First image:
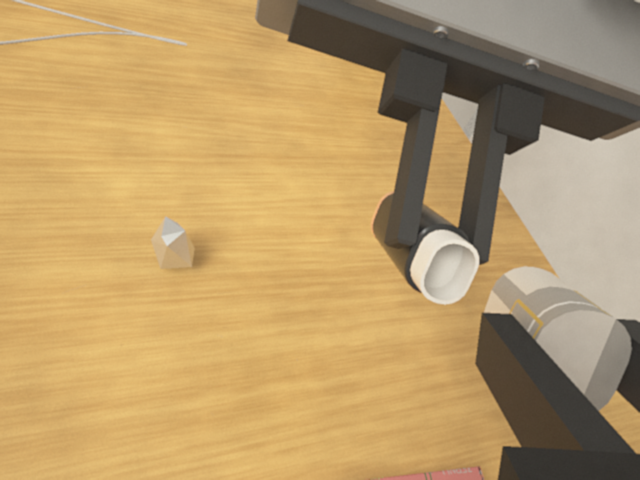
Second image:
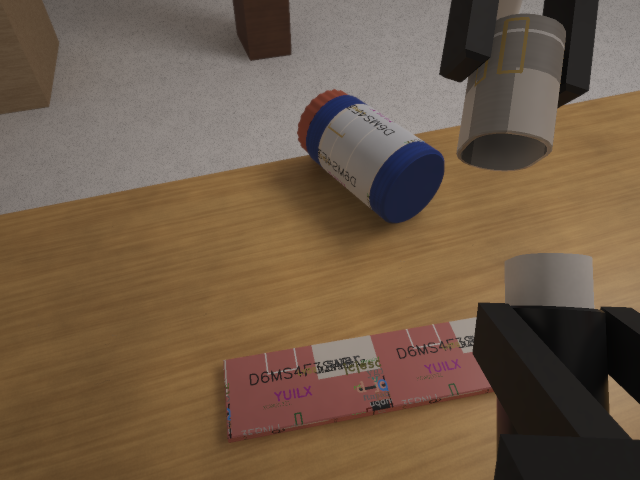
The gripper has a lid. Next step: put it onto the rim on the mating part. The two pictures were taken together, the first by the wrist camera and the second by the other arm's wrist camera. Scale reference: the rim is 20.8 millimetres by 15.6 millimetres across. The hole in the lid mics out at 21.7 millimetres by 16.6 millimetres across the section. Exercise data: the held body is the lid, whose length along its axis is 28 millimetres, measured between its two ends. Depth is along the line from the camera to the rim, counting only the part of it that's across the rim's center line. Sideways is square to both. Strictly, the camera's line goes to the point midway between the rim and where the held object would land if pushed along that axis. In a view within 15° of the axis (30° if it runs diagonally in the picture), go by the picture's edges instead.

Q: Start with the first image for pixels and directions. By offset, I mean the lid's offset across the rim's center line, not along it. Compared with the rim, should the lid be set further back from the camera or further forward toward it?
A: Further forward
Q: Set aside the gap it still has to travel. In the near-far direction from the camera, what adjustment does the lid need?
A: Move it nearer the camera.
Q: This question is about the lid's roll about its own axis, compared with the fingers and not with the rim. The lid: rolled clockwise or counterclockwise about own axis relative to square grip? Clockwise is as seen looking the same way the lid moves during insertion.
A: Clockwise
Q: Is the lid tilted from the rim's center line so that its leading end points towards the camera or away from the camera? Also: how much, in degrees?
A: 7 degrees away
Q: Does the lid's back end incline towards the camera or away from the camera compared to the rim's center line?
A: Towards
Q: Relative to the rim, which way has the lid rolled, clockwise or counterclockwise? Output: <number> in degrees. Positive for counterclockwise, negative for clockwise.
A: 7
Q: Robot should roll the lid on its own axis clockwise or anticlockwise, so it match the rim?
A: clockwise
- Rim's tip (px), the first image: [449, 272]
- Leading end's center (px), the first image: [522, 310]
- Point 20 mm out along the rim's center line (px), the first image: [476, 299]
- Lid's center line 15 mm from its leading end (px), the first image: [547, 337]
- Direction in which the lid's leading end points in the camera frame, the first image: [0.05, -0.24, 0.97]
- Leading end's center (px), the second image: [501, 153]
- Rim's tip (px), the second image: [545, 260]
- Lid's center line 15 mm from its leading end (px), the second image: [509, 95]
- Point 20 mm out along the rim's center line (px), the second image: [544, 175]
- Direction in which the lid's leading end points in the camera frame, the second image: [-0.19, 0.97, -0.16]
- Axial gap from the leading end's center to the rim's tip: 24 mm
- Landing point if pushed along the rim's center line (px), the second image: [501, 256]
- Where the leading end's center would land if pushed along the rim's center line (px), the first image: [482, 276]
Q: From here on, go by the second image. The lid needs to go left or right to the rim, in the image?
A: Right
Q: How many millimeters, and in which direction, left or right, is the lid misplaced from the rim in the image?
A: 9 mm, left
